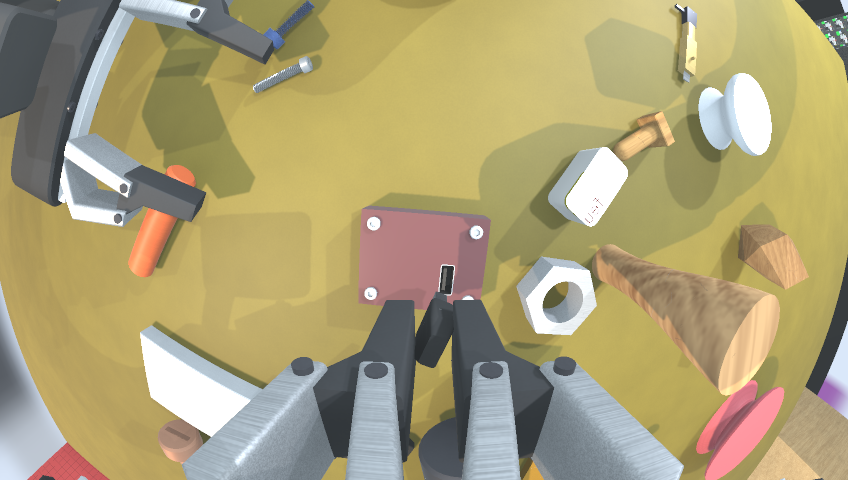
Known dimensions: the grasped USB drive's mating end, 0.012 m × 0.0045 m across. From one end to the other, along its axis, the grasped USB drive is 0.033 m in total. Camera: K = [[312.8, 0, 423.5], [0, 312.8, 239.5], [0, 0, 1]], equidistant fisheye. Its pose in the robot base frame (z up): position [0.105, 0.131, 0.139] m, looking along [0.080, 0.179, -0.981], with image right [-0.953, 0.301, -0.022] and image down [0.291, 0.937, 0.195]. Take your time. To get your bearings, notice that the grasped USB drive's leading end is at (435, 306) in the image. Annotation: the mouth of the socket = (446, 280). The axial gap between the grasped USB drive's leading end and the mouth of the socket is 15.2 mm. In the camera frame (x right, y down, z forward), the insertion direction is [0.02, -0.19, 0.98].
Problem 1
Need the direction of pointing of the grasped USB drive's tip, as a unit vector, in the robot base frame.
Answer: [-0.03, 0.01, -1.00]
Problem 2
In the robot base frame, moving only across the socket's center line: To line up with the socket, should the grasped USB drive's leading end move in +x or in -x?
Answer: -x
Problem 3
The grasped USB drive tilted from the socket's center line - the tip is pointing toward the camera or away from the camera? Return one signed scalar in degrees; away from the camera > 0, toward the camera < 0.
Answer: 0
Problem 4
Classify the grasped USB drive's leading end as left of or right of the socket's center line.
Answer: Left
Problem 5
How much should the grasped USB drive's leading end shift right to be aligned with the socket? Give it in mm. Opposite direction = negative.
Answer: 5
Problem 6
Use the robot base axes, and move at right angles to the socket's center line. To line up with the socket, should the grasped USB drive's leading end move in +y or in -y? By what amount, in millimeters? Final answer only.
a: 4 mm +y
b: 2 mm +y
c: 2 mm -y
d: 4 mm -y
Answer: d
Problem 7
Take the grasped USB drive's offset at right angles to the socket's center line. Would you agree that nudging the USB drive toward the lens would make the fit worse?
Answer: No
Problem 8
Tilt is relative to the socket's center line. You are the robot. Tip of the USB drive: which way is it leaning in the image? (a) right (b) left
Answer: a
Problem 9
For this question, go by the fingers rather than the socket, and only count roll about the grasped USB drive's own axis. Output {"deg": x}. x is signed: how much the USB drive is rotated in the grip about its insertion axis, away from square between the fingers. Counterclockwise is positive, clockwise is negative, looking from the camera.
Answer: {"deg": -22}
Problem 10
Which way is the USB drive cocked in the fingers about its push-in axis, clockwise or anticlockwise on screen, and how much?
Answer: clockwise, 22°
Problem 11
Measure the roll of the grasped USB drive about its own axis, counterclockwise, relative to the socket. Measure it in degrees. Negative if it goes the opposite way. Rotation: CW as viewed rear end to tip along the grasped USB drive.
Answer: -17
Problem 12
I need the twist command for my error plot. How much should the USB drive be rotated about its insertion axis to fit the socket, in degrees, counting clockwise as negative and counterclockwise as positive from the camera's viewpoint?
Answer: 17°
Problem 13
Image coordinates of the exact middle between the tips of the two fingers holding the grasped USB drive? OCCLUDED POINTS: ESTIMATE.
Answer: (433, 333)
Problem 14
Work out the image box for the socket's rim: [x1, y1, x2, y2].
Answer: [439, 265, 454, 294]
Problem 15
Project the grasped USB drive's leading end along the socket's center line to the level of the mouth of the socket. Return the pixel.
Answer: (434, 292)
